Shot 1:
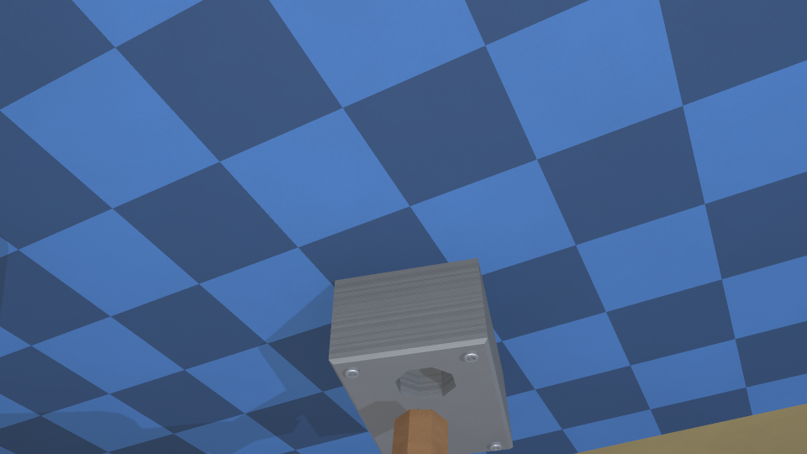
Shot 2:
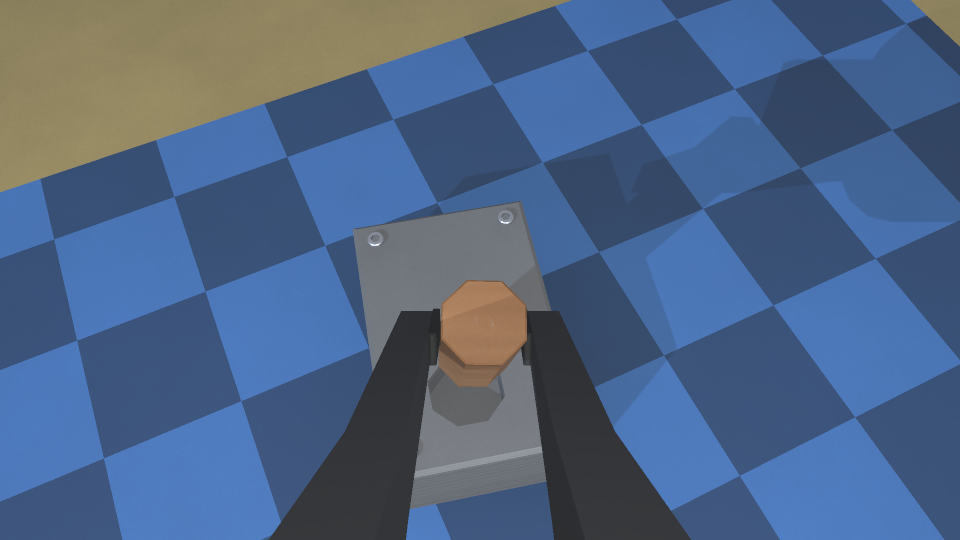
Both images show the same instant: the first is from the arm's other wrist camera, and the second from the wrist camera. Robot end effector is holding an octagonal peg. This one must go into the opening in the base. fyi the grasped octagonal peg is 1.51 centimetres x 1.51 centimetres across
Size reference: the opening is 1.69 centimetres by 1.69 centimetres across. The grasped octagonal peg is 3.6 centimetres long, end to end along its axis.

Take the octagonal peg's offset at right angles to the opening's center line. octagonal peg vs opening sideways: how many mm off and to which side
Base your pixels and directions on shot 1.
2 mm, left
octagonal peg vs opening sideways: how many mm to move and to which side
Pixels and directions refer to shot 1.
2 mm, right
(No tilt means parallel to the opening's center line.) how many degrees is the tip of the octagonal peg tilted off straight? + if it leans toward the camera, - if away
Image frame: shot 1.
-15°
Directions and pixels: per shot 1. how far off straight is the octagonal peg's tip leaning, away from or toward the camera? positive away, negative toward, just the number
+15°
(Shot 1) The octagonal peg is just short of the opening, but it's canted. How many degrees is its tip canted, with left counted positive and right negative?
-4°
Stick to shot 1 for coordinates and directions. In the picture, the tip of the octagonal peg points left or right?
right
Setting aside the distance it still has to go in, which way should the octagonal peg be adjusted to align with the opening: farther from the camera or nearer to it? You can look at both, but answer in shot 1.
Nearer
